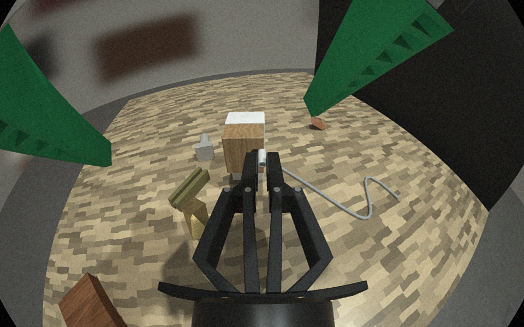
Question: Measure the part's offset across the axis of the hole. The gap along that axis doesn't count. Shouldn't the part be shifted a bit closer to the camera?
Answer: No
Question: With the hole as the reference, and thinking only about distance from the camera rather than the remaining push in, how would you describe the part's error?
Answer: Closer to the camera than the target
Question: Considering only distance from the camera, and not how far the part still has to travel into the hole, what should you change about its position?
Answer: Move it farther from the camera
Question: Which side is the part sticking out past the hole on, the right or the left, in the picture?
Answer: right
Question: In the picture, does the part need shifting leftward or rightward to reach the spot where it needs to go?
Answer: It needs shifting leftward.
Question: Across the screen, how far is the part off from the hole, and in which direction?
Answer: 7.3 mm to the right
